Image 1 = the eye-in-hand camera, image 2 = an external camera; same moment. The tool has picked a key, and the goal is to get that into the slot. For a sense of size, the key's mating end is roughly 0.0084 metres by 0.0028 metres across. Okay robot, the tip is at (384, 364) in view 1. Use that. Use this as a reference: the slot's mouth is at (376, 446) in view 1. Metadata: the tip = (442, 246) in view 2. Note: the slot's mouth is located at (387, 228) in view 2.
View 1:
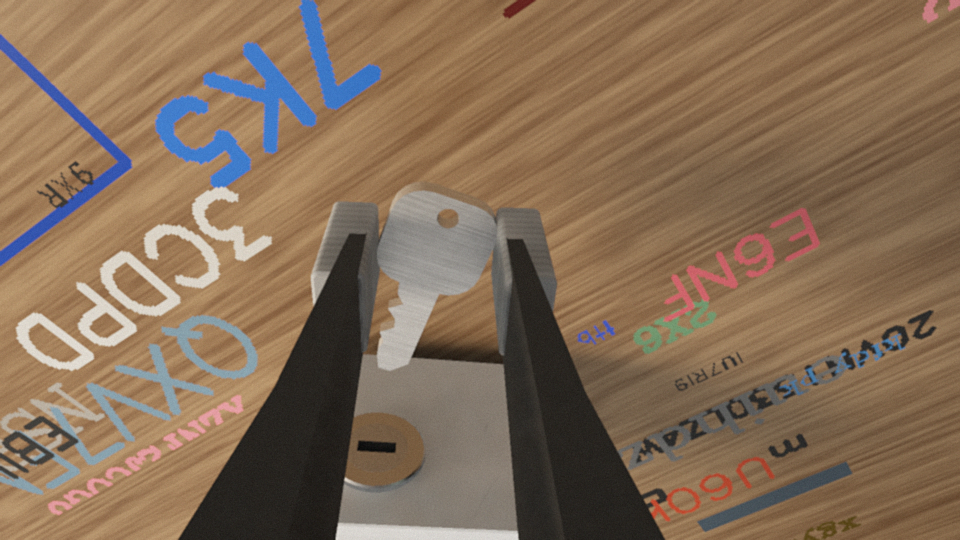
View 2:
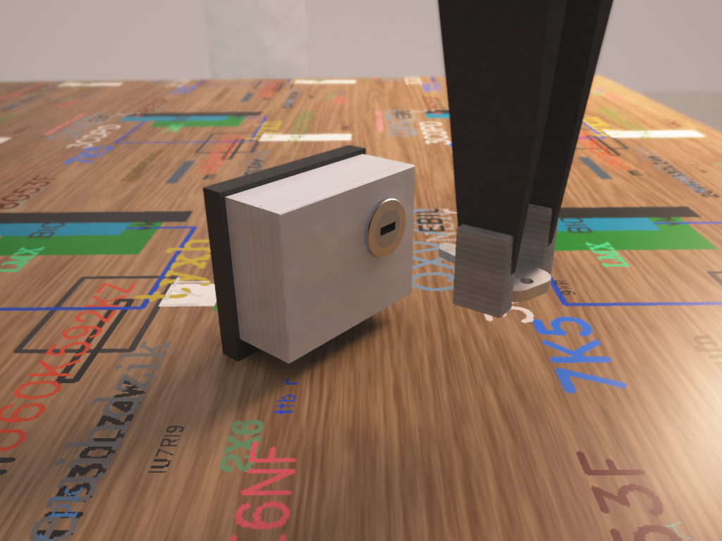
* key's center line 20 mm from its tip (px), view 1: (415, 291)
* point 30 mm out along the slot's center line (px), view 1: (383, 346)
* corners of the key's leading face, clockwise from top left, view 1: (379, 358), (390, 362), (390, 370), (378, 367)
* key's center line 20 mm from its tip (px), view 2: (483, 266)
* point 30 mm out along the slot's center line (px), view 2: (456, 248)
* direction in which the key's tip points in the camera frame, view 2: [-0.57, -0.35, 0.74]
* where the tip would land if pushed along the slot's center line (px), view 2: (386, 230)
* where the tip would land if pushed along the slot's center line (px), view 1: (379, 445)
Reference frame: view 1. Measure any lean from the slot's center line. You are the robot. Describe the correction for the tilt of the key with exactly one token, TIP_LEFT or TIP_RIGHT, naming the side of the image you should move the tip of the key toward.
TIP_RIGHT
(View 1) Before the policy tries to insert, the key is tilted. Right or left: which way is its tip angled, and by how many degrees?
Left, 14 degrees
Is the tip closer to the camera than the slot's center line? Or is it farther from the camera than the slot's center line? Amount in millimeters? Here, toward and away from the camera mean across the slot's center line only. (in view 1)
0 mm
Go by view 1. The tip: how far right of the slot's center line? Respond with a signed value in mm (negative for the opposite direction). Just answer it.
1
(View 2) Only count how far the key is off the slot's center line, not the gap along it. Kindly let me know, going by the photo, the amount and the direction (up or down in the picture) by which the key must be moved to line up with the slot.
Up, 1 mm
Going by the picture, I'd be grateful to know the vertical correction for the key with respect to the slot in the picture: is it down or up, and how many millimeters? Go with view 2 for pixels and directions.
Up, 1 mm
